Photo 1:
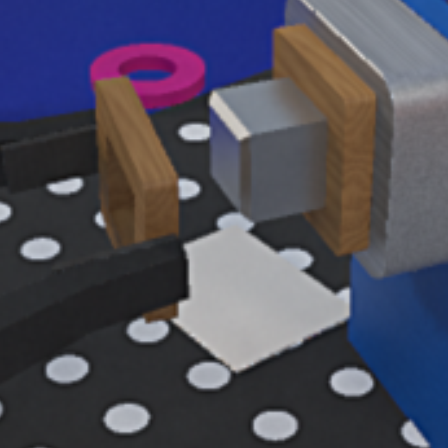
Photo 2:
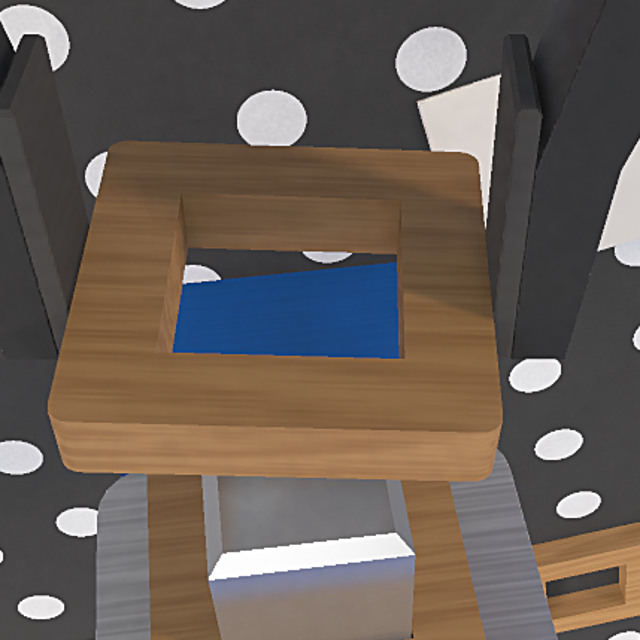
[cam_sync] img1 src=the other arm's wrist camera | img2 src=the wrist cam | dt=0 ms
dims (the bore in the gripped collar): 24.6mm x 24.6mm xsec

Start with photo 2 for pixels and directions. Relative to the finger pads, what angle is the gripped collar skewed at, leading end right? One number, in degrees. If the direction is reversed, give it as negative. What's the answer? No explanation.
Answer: -2

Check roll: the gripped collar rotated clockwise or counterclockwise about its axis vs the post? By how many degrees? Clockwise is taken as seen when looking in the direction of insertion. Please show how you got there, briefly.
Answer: Across its leading end, its midline runs from (92, 319) to (481, 330)
Matched to the post, that would run from (90, 339) to (477, 311)
So it's rolled about 8° clockwise
Final answer: clockwise, 8 degrees

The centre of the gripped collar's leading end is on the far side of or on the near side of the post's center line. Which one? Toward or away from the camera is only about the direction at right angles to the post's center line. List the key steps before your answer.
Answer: Photo 2: leading end at (287, 324), post at (300, 474)
Photo 1: leading end at (153, 197), post at (224, 158)
Let g be the gap along the axis, d the offset away from photo 2's camera, and s the offset to the right in photo 2
s ≈ 0.0 mm
In photo 2 it looks 16.8 mm out along the axis: 0.61 g + 0.79 d = 16.8
In photo 1 it looks 18.8 mm out along the axis: 0.95 g + 0.16 d + 0.25 s = 18.8
Solving: g = 18.6 mm, d = 6.9 mm
Final answer: far side

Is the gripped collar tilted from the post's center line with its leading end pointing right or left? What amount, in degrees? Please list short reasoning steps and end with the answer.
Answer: Leading end at (287, 324)
10 mm back along its center line: (286, 256)
If it were straight, that would be at (281, 256)
The difference has a component of 4.2 px right
At about 9.62 px/mm, that's 4.2 / 9.62 = 0.4 mm
Its rear end leans asin(0.4 / 10) = 2° that way, so its leading end points left
Final answer: left, 2 degrees
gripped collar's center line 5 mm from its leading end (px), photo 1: (133, 201)
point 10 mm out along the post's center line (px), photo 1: (185, 165)
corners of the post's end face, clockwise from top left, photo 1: (209, 102), (239, 140), (240, 213), (211, 174)
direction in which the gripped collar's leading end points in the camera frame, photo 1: [0.93, -0.21, 0.29]
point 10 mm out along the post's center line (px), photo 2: (296, 421)
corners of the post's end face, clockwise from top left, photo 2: (213, 421), (371, 403), (395, 533), (222, 553)
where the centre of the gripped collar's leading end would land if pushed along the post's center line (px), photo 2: (297, 430)
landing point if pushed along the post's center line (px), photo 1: (224, 182)

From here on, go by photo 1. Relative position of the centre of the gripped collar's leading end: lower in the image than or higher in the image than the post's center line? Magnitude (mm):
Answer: lower, 5.8 mm

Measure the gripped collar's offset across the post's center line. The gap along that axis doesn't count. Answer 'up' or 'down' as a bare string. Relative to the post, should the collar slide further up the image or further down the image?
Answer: up
